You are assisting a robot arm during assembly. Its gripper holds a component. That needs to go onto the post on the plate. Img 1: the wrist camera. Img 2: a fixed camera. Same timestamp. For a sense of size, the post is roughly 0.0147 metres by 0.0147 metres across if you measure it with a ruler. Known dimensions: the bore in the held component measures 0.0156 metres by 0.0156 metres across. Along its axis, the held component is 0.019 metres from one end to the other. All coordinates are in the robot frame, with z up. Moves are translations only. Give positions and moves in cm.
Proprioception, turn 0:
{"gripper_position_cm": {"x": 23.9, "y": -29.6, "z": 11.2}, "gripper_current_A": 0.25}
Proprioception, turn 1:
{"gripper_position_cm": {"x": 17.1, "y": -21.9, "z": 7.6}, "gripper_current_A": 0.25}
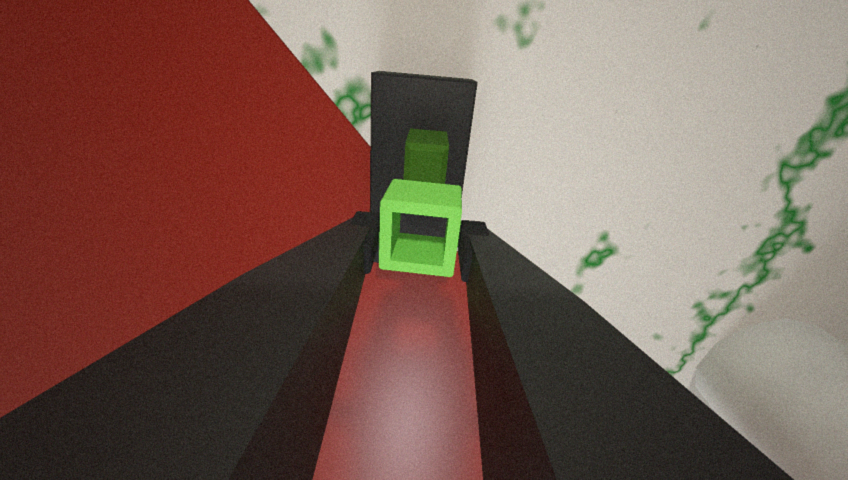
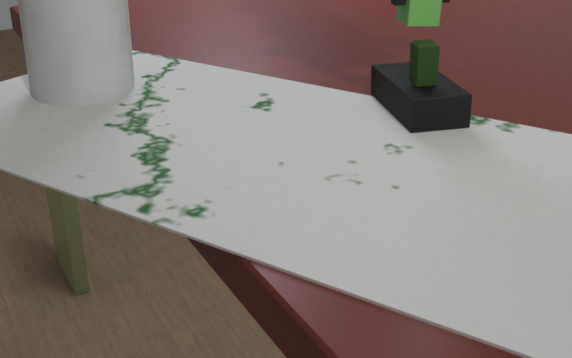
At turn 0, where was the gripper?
{"x": 23.9, "y": -29.6, "z": 11.2}

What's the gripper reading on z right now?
7.6
